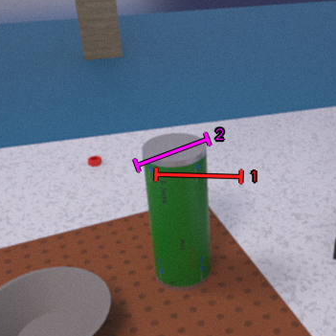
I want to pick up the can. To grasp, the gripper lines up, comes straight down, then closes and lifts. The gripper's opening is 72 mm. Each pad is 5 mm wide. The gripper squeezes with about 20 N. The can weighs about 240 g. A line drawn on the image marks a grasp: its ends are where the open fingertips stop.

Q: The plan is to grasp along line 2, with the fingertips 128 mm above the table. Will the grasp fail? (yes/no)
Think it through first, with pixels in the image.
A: Open fingertips: (136, 165) and (207, 139)
Way in: clear.
The fingers overlap it by 6 mm from their tips.
Width at the pads: 52 mm
Once gripped, the pads press on it head-on.
Weight: about 240 g
Center of mass: (179, 213), 2 mm horizontally from the middle of where it's gripped
The pads can hold that.
Answer: no
